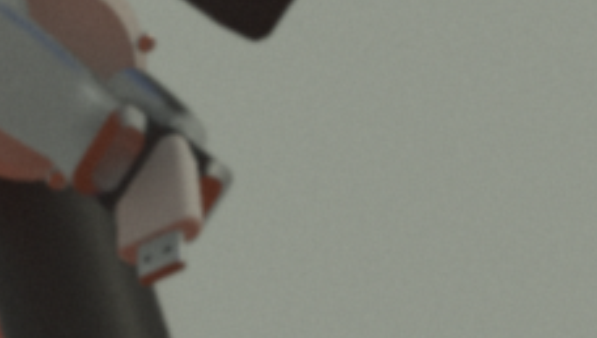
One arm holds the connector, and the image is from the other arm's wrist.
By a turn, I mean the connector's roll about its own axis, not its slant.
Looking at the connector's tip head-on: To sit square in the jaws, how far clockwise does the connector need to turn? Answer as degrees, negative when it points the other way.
-18
